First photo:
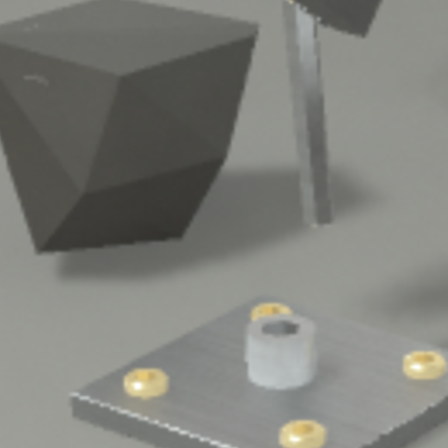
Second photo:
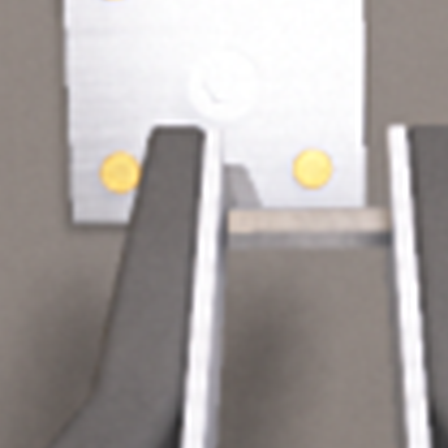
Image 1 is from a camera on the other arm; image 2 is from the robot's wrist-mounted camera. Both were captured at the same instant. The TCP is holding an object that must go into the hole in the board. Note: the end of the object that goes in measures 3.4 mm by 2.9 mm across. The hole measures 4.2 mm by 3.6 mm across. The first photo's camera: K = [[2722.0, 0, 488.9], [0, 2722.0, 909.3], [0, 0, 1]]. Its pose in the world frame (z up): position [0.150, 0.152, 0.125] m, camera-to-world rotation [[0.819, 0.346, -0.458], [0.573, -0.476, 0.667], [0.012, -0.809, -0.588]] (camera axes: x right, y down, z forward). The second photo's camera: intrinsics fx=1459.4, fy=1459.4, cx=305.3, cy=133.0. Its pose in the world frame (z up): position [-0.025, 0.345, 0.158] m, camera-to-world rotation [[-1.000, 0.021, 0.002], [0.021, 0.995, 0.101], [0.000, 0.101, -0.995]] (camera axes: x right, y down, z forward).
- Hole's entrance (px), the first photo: [280, 328]
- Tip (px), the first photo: [319, 222]
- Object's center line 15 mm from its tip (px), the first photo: [305, 77]
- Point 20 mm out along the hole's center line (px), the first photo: [274, 139]
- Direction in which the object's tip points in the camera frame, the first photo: [0.06, 0.83, 0.55]
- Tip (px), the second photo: [234, 177]
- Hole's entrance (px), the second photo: [223, 84]
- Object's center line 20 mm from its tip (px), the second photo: [243, 206]
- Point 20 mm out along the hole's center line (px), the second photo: [210, 99]
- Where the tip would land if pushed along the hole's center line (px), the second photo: [238, 167]
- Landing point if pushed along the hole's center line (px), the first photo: [321, 298]
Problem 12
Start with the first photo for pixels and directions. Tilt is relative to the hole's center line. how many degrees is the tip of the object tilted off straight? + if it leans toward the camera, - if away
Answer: +3°
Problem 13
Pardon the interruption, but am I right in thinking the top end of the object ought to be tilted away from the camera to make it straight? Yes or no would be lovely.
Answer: No
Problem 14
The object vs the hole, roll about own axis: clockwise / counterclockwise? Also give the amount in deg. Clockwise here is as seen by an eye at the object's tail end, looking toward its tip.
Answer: Unclear from this view: somewhere between 24 degrees clockwise and 7 degrees counterclockwise. I'd look again from closer, or from another side.
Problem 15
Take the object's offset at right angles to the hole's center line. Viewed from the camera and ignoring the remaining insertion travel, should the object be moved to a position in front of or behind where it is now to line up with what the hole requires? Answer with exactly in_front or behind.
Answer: in_front
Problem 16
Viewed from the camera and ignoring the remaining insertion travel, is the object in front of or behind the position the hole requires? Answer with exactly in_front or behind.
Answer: behind
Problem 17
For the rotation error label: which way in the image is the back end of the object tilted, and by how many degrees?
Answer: Left, 4°
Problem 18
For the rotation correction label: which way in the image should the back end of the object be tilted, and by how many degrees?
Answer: Right, 4°
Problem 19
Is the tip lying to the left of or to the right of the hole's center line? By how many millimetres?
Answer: Right, 4 mm
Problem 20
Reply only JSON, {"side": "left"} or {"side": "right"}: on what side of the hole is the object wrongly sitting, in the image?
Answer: {"side": "right"}
